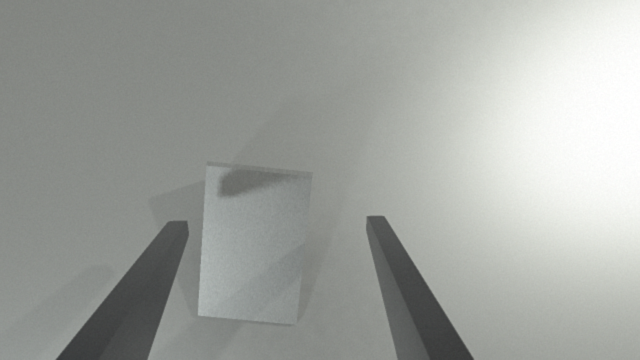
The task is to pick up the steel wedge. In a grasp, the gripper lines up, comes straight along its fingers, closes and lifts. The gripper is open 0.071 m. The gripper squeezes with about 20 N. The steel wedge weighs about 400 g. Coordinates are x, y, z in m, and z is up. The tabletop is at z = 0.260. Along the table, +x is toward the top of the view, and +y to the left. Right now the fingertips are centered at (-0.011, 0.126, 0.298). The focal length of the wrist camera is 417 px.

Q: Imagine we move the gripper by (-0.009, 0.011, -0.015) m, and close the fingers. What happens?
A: The fingers miss it, and close on air.
